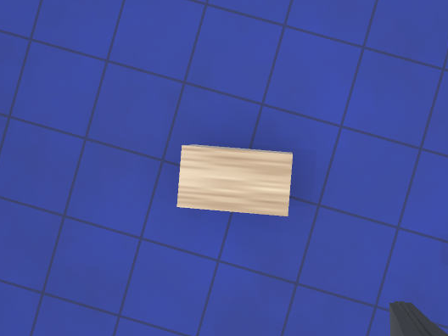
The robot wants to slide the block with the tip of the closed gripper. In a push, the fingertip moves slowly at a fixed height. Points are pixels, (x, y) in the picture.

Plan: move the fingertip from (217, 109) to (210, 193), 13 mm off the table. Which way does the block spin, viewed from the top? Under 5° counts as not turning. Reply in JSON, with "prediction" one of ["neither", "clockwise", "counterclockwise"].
{"prediction": "counterclockwise"}

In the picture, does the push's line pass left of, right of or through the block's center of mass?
Left of it

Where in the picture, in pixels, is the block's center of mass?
(237, 178)

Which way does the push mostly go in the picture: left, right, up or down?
down
